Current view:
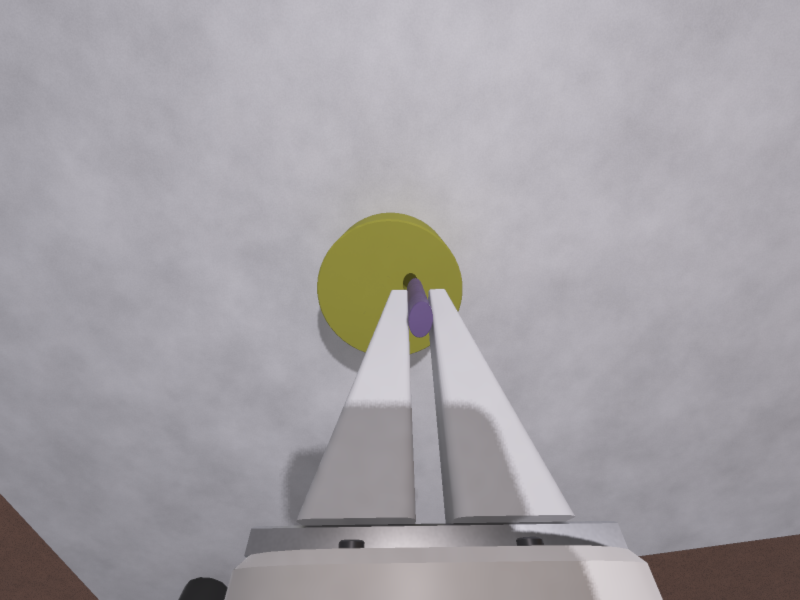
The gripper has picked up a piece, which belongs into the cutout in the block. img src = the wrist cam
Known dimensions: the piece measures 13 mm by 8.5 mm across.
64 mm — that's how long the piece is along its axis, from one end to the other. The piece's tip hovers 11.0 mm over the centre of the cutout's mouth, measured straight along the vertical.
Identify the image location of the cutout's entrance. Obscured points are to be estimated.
[410, 284]
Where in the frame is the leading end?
[414, 289]
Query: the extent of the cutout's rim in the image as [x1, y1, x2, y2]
[402, 273, 418, 295]
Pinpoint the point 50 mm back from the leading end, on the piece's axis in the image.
[418, 310]
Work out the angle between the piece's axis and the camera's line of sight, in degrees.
10 degrees
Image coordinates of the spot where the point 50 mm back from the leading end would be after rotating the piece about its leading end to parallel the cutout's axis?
[421, 331]
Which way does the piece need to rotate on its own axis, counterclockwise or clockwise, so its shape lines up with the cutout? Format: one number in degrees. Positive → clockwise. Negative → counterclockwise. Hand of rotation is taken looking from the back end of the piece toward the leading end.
-6
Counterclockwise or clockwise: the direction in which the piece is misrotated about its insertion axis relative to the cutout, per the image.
clockwise
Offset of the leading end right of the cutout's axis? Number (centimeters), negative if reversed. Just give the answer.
0.18
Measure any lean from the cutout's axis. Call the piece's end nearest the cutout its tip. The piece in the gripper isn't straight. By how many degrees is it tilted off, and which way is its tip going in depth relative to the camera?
10°, tip away from the camera
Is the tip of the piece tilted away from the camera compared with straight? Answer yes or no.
yes
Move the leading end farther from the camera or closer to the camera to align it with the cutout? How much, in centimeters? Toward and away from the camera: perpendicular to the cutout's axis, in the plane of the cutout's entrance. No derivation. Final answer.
Farther, 0.02 cm
